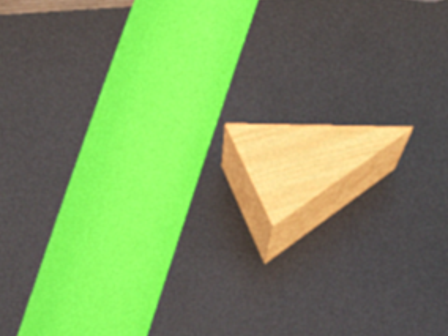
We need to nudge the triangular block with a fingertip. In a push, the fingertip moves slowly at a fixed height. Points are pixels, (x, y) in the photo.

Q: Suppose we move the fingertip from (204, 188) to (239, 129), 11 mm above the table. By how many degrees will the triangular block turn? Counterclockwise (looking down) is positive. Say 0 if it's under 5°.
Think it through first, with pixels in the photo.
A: In the photo, it goes mostly up.
The center of mass is at (299, 177). Projected to the push's height, it's at (297, 186).
The push's line passes left of the center of mass.
Pushing up, left of the center of mass, turns it clockwise.
Answer: -24
